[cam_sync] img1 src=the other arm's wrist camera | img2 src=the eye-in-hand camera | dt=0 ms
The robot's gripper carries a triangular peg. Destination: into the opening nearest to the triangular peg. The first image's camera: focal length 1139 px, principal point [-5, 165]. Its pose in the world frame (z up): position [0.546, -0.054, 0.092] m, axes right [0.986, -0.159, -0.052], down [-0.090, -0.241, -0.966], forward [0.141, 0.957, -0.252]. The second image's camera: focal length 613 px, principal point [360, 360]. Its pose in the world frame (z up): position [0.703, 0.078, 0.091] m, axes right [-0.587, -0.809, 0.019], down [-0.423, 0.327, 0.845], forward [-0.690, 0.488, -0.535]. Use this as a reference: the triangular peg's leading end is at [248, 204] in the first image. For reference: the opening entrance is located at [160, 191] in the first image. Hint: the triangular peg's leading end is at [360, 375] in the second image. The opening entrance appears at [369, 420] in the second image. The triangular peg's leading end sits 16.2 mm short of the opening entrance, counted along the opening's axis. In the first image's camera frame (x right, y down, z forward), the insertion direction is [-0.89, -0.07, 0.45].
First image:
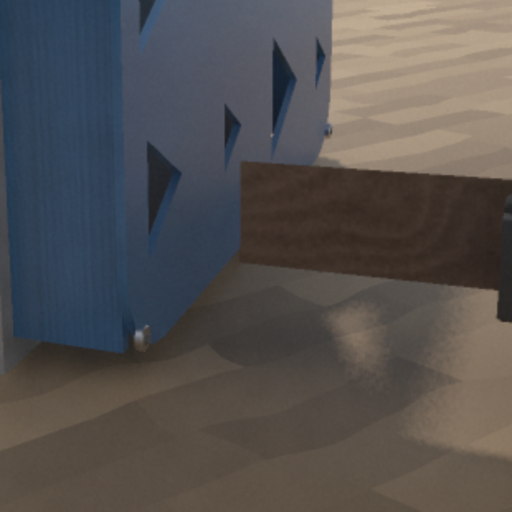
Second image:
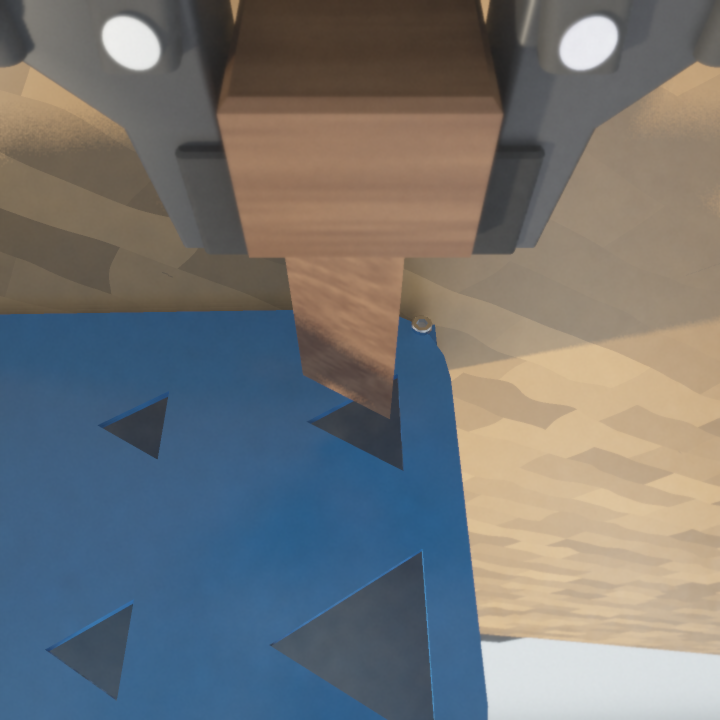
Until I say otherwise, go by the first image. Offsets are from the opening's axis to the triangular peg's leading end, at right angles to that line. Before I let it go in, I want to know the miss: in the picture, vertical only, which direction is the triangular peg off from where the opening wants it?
Down
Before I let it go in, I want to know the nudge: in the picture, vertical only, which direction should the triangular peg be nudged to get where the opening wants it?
Up
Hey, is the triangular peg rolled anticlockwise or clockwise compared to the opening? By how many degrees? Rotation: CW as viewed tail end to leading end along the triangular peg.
clockwise, 1°
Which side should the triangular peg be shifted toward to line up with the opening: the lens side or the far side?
the lens side
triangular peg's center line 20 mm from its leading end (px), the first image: [361, 214]
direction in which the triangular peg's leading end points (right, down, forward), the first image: [-0.89, -0.07, 0.45]
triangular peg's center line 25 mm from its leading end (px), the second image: [360, 293]
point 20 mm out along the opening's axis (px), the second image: [370, 371]
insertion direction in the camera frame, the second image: [0.00, 0.53, 0.85]
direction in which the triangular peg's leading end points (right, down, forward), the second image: [0.00, 0.53, 0.85]
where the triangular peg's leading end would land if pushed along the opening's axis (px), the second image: [360, 413]
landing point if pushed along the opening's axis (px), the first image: [163, 197]
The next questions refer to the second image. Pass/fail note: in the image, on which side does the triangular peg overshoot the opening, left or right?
Left
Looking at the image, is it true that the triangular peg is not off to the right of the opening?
Yes
